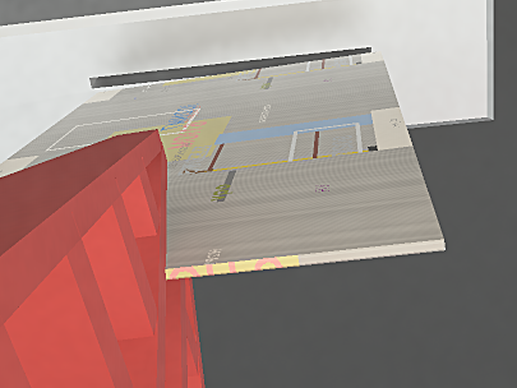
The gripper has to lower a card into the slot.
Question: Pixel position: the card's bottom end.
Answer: [236, 74]

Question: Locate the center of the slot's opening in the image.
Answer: [228, 68]

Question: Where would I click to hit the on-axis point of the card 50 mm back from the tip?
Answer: [186, 152]

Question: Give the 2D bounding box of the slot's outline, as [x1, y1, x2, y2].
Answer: [89, 46, 371, 88]

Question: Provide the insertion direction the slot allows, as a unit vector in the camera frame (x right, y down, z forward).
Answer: [0.04, -0.41, 0.91]

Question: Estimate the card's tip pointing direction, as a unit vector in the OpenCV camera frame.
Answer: [0.12, -0.20, 0.97]

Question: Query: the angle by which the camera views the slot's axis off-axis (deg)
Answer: 23 degrees

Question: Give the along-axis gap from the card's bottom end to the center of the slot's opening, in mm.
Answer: 6.0 mm

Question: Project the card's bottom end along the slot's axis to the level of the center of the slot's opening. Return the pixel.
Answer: [237, 61]

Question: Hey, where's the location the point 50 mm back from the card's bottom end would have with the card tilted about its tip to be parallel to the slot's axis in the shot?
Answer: [221, 230]

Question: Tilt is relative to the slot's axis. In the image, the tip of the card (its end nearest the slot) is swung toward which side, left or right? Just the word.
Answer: right

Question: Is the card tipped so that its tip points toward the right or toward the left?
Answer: Its tip points toward the right.

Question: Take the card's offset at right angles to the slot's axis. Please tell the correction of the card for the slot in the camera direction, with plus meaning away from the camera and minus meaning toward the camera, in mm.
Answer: +1.5 mm

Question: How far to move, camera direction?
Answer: 1.5 mm away from the camera.

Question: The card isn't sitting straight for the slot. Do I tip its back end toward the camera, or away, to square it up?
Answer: Away

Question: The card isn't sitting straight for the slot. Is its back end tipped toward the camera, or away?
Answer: Toward

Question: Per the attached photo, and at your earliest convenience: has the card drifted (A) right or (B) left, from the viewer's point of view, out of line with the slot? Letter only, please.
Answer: A

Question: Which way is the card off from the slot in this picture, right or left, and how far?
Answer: Right, 1.5 mm

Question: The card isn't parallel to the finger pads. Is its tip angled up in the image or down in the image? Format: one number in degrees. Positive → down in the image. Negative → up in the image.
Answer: 16

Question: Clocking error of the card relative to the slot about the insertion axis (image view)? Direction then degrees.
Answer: CCW 3 deg

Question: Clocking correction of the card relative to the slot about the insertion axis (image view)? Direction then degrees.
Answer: CW 3 deg

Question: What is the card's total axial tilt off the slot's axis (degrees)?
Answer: 13 degrees
